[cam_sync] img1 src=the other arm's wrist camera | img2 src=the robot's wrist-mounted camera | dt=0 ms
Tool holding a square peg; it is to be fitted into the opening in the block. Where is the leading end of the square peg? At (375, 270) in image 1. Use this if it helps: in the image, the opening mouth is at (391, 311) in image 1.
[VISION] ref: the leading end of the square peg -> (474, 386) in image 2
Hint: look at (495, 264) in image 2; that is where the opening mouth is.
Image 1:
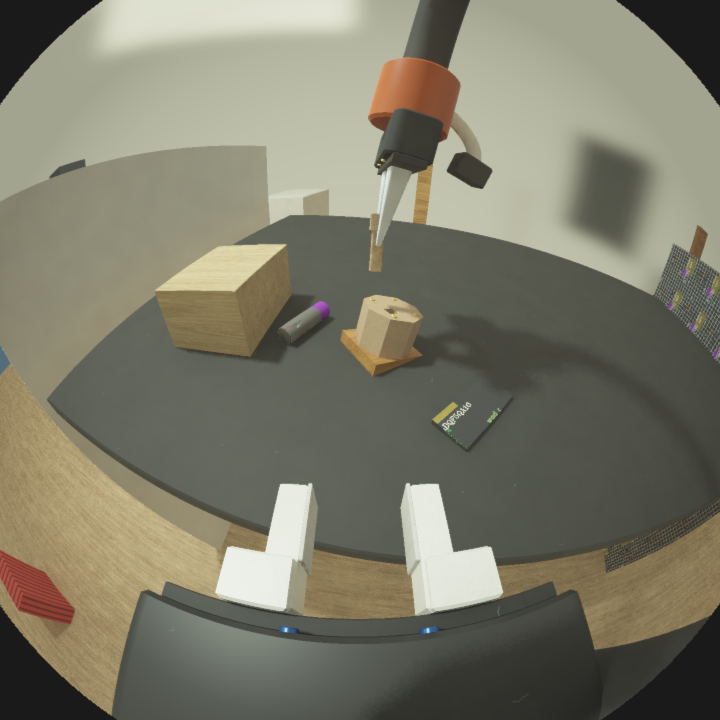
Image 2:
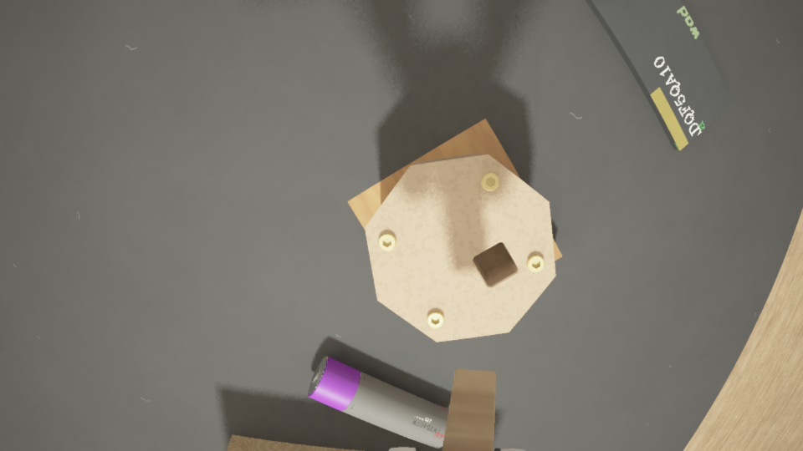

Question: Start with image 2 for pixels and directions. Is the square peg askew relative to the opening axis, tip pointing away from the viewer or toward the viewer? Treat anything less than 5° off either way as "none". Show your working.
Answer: Tip at (474, 386)
20 mm back along its center line: (468, 440)
If it were straight, that would be at (479, 429)
The difference has a component of 8.4 px away from the viewer
At about 3.56 px/mm, that's 8.4 / 3.56 = 2.4 mm
Its tail end leans asin(2.4 / 20) = 7° that way, so its tip points toward the viewer
=> Toward

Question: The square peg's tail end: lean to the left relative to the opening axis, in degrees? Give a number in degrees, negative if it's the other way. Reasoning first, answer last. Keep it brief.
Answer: Tip at (474, 386)
20 mm back along its center line: (468, 440)
If it were straight, that would be at (479, 429)
The difference has a component of 13.6 px to the left
At about 4.52 px/mm, that's 13.6 / 4.52 = 3.0 mm
Its tail end leans asin(3.0 / 20) = 9° that way, so its tip points to the right
=> 9

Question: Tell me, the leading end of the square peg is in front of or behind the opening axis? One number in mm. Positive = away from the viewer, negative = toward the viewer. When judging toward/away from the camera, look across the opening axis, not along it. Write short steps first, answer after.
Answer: Image 2: tip at (474, 386), opening at (495, 264)
Image 1: tip at (375, 270), opening at (391, 311)
Let g be the gap along the axis, d the offset away from image 2's camera, and s the offset to the right in image 2
s ≈ -14.6 mm
In image 2 it looks 26.2 mm out along the axis: 0.27 g + 0.94 d + 0.18 s = 26.2
In image 1 it looks 31.9 mm out along the axis: 0.93 g - 0.19 d - 0.31 s = 31.9
Solving: g = 33.7 mm, d = 21.0 mm
=> 21.0

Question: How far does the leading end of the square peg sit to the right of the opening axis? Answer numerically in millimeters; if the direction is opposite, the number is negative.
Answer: -14.6

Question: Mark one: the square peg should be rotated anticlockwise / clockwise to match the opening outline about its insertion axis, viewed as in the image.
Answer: anticlockwise
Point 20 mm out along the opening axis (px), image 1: (397, 292)
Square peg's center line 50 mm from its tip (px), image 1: (379, 217)
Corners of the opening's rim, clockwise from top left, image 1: (383, 308), (392, 308), (399, 313), (390, 314)
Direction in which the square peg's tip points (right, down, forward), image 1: [-0.06, 0.89, 0.45]
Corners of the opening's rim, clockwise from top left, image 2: (471, 258), (502, 240), (519, 270), (488, 288)
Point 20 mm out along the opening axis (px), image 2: (504, 282)
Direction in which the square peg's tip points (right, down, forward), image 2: [0.19, -0.32, 0.93]
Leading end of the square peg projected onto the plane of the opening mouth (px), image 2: (467, 336)
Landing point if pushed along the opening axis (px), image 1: (366, 302)

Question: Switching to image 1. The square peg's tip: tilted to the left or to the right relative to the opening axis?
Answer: Right

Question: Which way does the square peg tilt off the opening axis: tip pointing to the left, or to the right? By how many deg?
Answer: Right, 10°
